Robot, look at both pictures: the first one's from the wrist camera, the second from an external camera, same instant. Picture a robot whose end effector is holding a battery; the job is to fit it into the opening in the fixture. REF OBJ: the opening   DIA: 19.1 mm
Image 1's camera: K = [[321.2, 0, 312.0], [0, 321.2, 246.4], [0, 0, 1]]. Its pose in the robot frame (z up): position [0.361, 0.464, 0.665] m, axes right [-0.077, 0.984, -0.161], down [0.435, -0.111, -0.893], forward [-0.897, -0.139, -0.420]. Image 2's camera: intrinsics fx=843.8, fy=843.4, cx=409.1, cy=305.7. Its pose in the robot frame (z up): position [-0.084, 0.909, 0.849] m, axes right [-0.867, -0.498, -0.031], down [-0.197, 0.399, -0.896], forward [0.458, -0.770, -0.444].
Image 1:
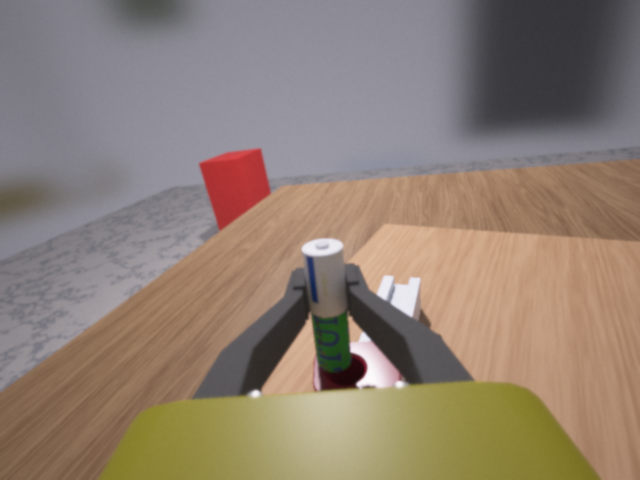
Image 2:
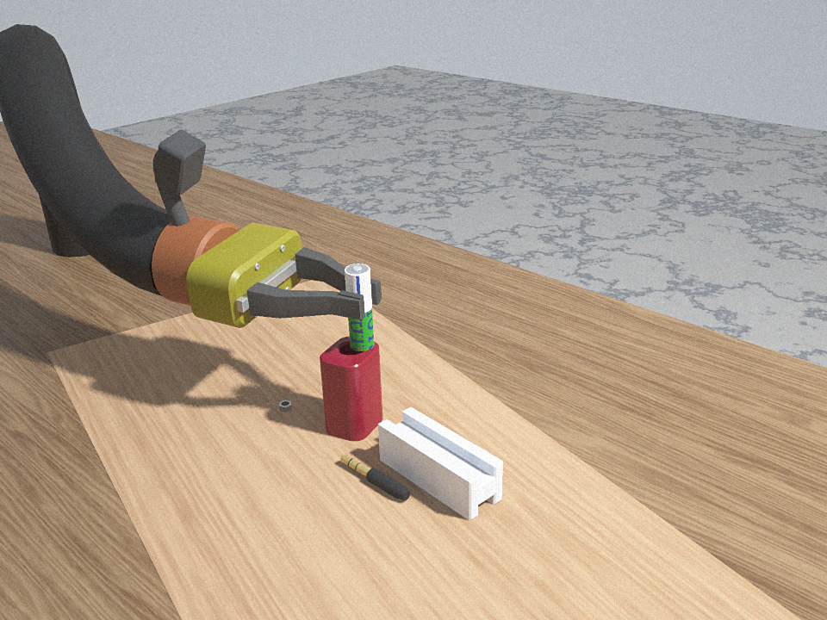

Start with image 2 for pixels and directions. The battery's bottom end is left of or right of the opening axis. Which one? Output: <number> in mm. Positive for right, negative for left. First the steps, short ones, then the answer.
Lower end at (362, 345), opening at (351, 347)
Gap along the axis ≈ 0.6 mm
Pushed straight in, it lands at (362, 345)
Its miss has a component of 10.7 px right
Scale that way ≈ 1.32 px/mm
Offset = 10.7 / 1.32 = 8.1 mm
Answer: 8.1

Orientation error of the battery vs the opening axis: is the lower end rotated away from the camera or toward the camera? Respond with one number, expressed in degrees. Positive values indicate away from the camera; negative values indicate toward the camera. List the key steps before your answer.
If it were straight, the battery would be seen about 61° from end-on
It's seen about 58° from end-on
Its top leans 61 - 58 = 3° toward the camera, so its lower end points away from the camera
Answer: 3

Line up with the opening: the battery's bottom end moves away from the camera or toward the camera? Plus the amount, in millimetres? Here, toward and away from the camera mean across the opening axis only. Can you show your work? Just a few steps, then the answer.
Image 2: lower end at (362, 345), opening at (351, 347)
Image 1: lower end at (334, 359), opening at (345, 367)
Let g be the gap along the axis, d the offset away from image 2's camera, and s the offset to the right in image 2
s ≈ 8.1 mm
In image 2 it looks 1.3 mm out along the axis: 0.88 g + 0.48 d = 1.3
In image 1 it looks -5.3 mm across the axis (right is positive): -0.88 d - 0.48 s = -5.3
Solving: g = 0.6 mm, d = 1.6 mm
Answer: toward, 1.6 mm
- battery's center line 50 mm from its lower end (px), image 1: (325, 275)
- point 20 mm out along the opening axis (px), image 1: (341, 337)
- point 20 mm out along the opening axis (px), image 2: (349, 324)
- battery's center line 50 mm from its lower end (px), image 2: (358, 287)
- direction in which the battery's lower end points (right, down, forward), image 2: [0.03, 0.87, 0.50]
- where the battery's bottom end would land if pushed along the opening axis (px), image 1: (334, 360)
